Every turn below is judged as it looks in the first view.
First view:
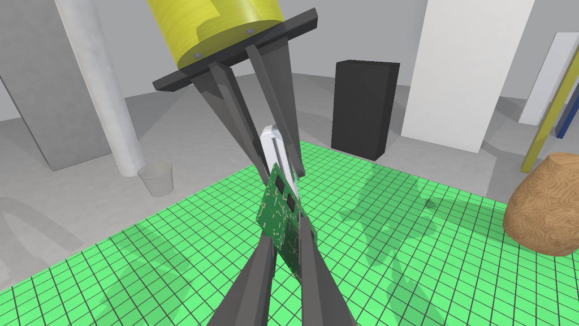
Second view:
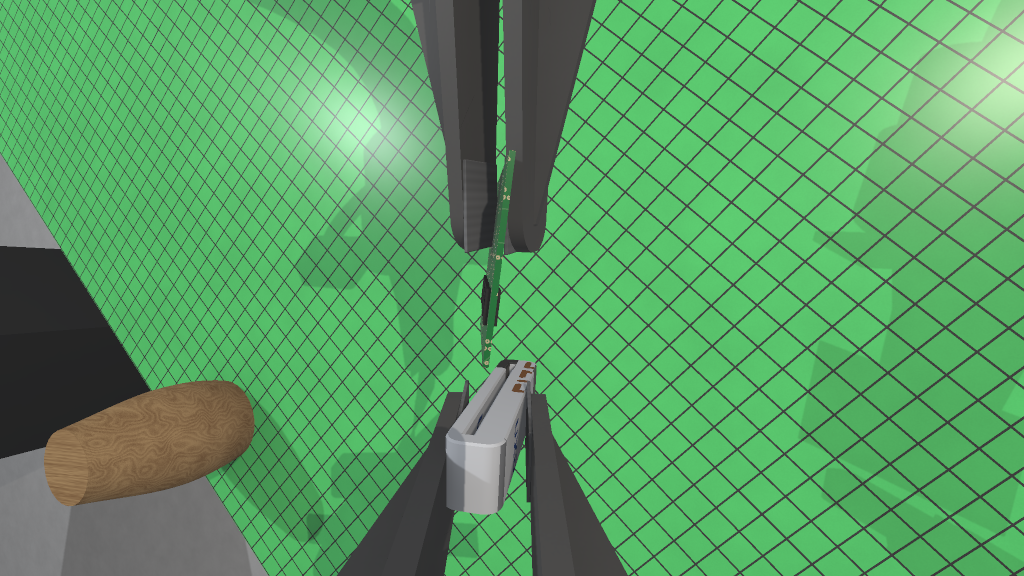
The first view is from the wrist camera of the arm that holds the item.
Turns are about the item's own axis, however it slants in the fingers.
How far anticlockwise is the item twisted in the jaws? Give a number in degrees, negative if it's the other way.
26
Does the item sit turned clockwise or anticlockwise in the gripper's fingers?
anticlockwise
